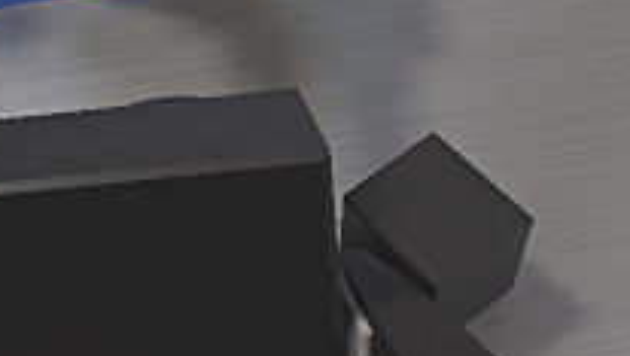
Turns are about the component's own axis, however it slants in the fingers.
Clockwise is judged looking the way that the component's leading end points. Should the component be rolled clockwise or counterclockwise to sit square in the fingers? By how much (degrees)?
6° clockwise

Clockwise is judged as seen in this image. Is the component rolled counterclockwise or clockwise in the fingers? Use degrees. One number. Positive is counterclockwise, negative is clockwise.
6
